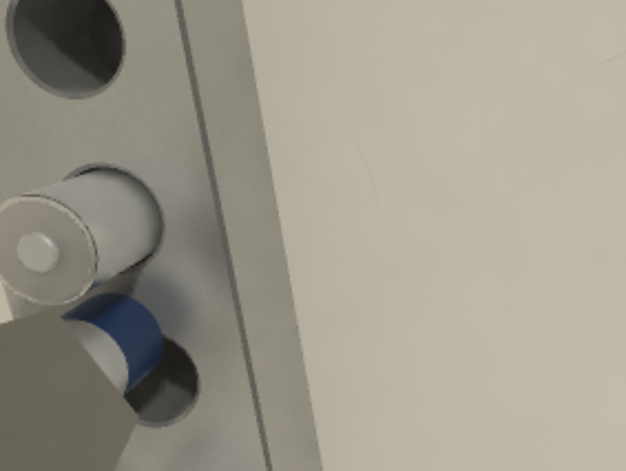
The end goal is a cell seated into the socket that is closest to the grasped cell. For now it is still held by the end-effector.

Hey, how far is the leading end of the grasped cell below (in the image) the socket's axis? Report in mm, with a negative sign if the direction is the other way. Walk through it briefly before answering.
Tip at [118, 336], socket at [147, 379]
Gap along the axis ≈ 0.1 mm
Pushed straight in, it lands at [118, 336]
Its miss has a component of 43.5 px up in the image
Scale that way ≈ 6.11 px/mm
Offset = 43.5 / 6.11 = 7.1 mm
So: -7.1
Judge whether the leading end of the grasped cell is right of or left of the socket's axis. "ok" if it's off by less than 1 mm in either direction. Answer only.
Left
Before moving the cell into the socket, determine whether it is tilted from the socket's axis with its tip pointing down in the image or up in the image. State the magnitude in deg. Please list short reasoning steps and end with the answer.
Tip at [118, 336]
10 mm back along its center line: [92, 356]
If it were straight, that would be at [92, 356]
The difference has a component of 0.0 px up in the image
At about 6.58 px/mm, that's 0.0 / 6.58 = 0.0 mm
Its tail end leans asin(0.0 / 10) = 0° that way
So: 0°
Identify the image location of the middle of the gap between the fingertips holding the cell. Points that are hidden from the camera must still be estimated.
[11, 417]
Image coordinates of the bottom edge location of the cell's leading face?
[125, 379]
